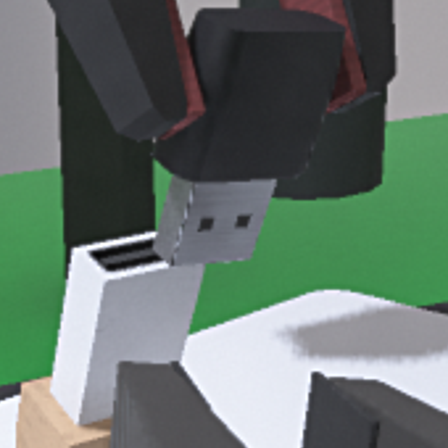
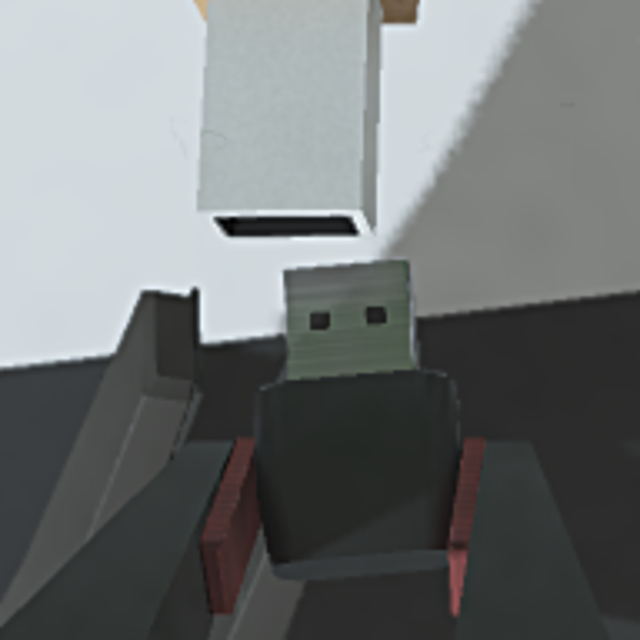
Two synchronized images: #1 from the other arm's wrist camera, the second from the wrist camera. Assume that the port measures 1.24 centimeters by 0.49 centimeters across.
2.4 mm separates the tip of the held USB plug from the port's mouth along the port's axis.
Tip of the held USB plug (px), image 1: (201,255)
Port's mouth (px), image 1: (139,253)
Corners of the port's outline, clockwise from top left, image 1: (87,252), (169,235), (191,254), (108,272)
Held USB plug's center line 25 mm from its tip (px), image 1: (261,57)
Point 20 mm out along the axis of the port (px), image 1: (169,108)
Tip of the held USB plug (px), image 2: (348,271)
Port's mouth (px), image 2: (287,226)
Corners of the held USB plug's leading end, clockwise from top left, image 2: (281,267), (407,256), (413,274), (290,285)
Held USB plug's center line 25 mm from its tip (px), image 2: (363,521)
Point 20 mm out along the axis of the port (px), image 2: (278,432)
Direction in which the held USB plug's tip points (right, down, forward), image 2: [-0.09, -0.96, 0.25]
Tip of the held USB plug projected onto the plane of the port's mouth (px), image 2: (349,247)
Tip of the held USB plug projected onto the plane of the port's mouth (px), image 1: (197,271)
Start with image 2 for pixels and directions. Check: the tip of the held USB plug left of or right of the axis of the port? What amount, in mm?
Right, 6 mm
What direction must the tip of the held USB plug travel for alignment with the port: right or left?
Left
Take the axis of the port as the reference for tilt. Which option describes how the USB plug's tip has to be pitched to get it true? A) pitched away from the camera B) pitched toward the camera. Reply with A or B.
B
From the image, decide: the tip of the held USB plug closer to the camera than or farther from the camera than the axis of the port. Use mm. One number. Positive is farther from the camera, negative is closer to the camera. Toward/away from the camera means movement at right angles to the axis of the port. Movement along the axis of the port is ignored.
5
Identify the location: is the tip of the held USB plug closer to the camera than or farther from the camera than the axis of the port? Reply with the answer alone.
Farther
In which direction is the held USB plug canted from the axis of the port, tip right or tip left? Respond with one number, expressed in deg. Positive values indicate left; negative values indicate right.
5
